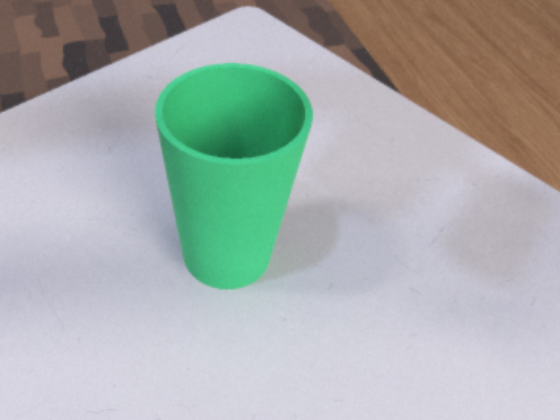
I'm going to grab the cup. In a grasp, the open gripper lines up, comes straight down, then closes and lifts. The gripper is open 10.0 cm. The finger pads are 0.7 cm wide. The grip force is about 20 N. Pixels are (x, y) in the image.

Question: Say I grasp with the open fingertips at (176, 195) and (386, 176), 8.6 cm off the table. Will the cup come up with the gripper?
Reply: No.
